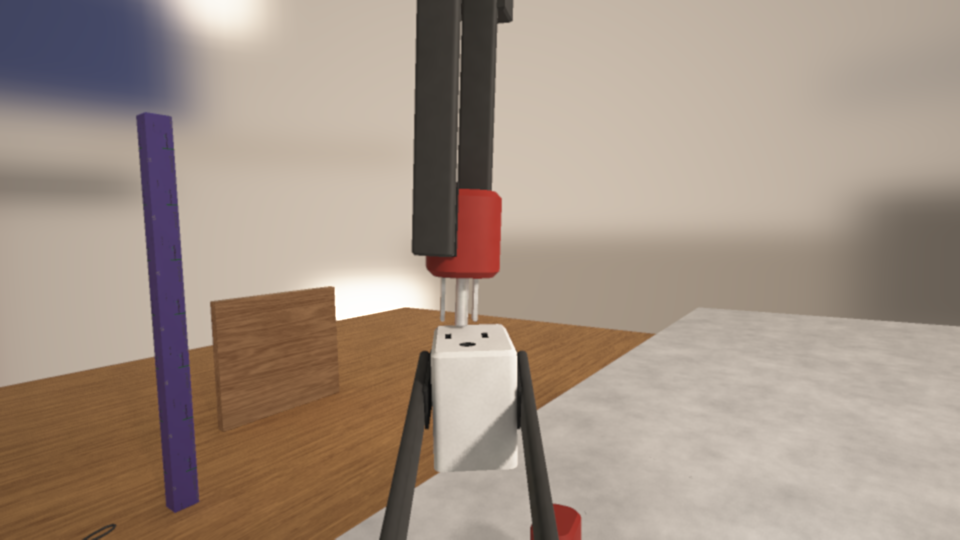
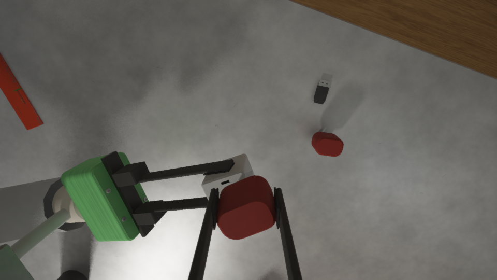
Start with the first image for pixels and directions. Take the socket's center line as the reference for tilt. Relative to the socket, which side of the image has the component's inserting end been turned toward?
Left

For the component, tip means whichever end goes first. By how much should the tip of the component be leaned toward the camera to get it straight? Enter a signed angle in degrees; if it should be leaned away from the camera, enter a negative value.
-2°

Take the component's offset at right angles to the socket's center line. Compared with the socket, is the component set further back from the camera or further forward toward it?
Further back

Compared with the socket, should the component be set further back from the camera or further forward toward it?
Further forward

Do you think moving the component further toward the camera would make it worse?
No

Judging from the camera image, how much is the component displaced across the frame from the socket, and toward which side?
3 mm toward the left

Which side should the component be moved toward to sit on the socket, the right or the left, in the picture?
right
